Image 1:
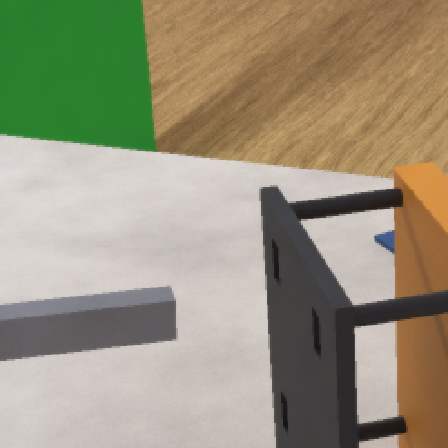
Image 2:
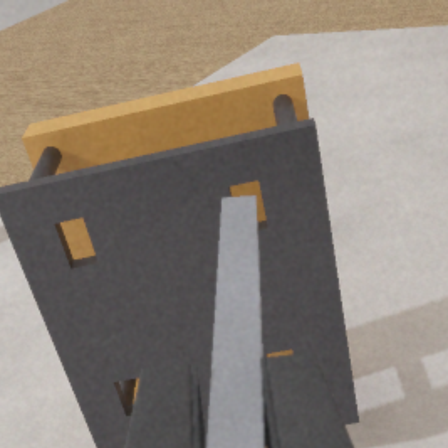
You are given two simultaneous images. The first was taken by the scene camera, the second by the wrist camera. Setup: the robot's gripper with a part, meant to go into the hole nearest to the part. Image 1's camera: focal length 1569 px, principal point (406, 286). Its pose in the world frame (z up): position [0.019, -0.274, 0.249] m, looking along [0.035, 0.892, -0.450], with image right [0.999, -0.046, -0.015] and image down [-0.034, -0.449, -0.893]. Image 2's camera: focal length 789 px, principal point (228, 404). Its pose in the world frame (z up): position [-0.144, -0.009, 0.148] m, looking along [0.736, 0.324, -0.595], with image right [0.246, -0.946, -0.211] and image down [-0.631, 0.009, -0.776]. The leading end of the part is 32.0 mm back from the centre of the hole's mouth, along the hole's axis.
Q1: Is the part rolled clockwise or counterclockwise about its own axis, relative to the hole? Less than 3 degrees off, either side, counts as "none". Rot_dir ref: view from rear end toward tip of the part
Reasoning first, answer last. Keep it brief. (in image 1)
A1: Across its tip, its midline runs from (173, 292) to (174, 332)
Matched to the hole, that would run from (172, 291) to (175, 334)
So it's rolled about 8° clockwise
Final answer: clockwise

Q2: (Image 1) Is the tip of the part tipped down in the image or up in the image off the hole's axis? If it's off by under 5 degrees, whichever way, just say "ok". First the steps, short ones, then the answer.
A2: Tip at (173, 312)
30 mm back along its center line: (34, 329)
If it were straight, that would be at (35, 334)
The difference has a component of 5.4 px up in the image
At about 4.65 px/mm, that's 5.4 / 4.65 = 1.2 mm
Its rear end leans asin(1.2 / 30) = 2° that way, so its tip points down in the image
Final answer: ok

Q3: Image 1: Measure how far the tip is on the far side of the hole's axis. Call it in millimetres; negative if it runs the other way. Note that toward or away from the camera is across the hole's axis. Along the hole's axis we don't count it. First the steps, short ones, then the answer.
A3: Image 1: tip at (173, 312), hole at (316, 333)
Image 2: tip at (240, 225), hole at (248, 208)
Let g be the gap along the axis, d the offset away from image 1's camera, and s the offset downward in image 1
s ≈ -9.7 mm
In image 1 it looks 30.2 mm out along the axis: 0.98 g + 0.21 d = 30.2
In image 2 it looks -1.6 mm across the axis (right is positive): -0.81 d + 0.58 s = -1.6
Solving: g = 31.9 mm, d = -5.0 mm
Final answer: -5.0
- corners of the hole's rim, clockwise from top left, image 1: (311, 305), (319, 318), (321, 362), (313, 348)
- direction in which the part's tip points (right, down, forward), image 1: [0.96, -0.11, 0.26]
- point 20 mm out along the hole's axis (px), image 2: (251, 249)
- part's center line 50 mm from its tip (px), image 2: (239, 383)
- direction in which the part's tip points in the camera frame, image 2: [0.02, -0.58, 0.81]
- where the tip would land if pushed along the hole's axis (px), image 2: (237, 160)
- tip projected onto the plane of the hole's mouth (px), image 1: (314, 290)

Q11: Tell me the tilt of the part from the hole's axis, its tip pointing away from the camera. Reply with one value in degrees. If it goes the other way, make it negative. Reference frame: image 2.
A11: 2

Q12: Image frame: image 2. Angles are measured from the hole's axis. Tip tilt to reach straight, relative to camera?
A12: 2° toward the camera.
